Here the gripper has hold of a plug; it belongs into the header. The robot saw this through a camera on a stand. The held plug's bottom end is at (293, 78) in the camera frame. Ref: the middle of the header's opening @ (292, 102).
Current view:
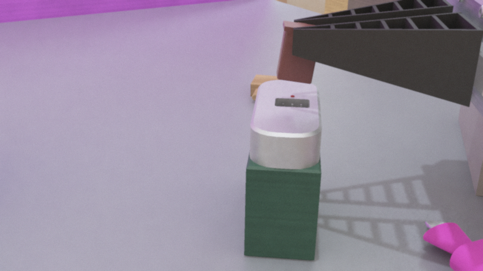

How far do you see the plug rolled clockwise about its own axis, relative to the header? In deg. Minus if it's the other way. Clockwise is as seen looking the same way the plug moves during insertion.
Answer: -4.3

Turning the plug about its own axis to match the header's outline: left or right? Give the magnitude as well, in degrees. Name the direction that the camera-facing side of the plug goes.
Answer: 4.3° left

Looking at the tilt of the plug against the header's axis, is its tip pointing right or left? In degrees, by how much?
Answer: 7.2° left

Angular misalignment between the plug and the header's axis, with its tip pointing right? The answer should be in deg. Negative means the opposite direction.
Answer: -7.2

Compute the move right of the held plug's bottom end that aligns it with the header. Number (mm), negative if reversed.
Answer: 0.0

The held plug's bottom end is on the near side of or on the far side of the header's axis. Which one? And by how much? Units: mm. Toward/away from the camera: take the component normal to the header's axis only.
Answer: 2.0 mm to the near side

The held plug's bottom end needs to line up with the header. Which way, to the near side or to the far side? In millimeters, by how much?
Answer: 2.0 mm to the far side
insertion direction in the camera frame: [-0.02, 0.92, 0.40]
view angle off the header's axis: 69.8°
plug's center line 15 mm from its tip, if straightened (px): (295, 46)
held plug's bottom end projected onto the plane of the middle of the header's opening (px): (292, 104)
